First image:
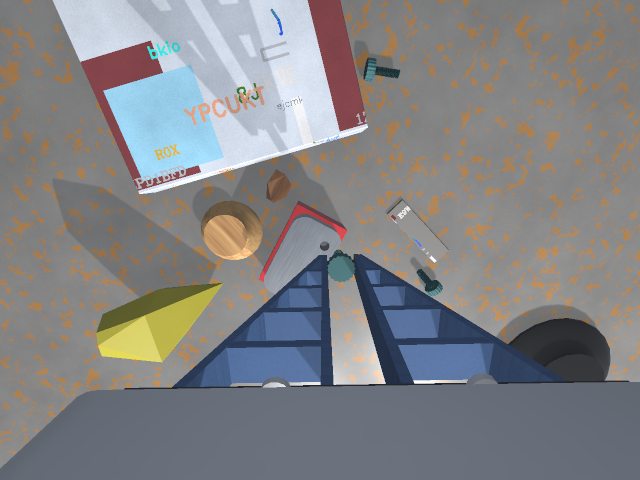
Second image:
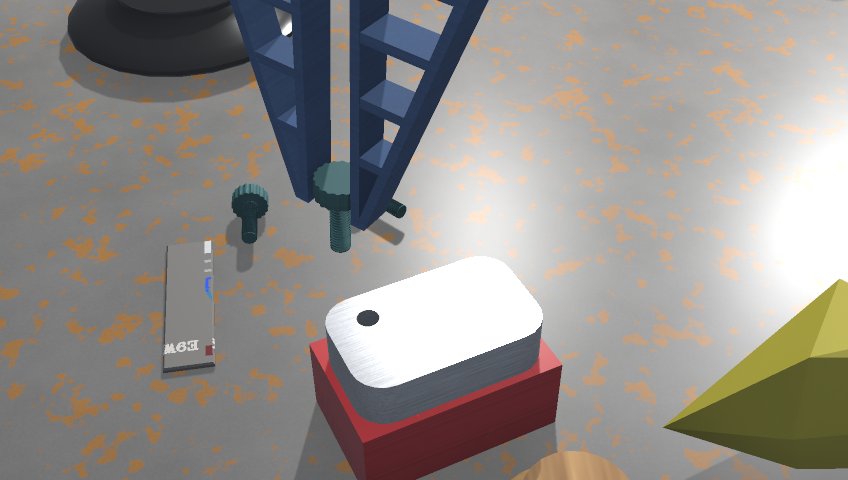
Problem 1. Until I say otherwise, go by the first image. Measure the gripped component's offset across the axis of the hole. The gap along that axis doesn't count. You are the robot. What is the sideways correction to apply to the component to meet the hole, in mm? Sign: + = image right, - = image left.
-6.8 mm
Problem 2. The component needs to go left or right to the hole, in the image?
Left
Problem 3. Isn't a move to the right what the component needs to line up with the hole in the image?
No
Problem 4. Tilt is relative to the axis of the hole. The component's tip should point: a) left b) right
a
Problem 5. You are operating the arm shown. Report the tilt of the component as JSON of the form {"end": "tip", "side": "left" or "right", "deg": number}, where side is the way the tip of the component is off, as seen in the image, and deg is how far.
{"end": "tip", "side": "right", "deg": 4}
